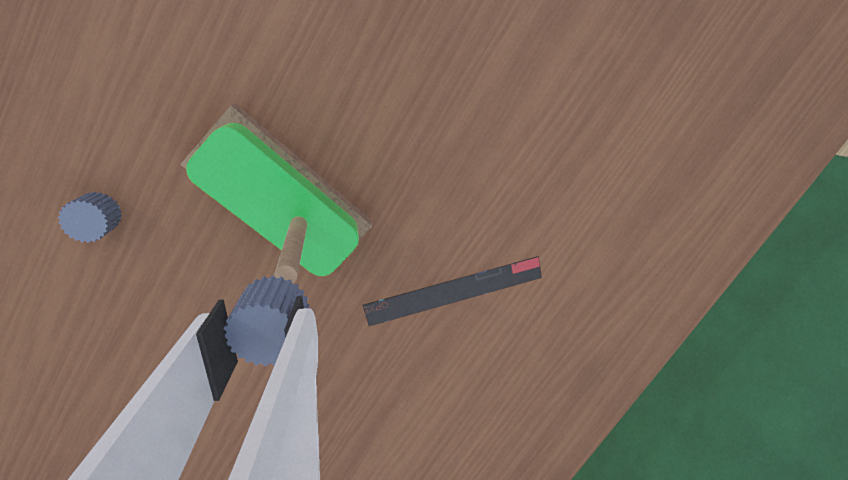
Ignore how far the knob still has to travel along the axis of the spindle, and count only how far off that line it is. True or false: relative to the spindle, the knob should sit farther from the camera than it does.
True
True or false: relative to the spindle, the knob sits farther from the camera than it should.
False
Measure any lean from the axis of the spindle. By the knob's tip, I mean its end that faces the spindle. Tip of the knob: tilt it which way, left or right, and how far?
5° to the left
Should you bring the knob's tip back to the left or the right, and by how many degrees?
The left, 5°
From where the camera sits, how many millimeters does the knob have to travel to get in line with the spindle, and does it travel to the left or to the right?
0.8 mm, to the right
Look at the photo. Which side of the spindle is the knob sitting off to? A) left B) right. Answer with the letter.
A
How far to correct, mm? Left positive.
-0.8 mm
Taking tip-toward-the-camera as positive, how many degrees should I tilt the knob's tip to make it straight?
-6 degrees
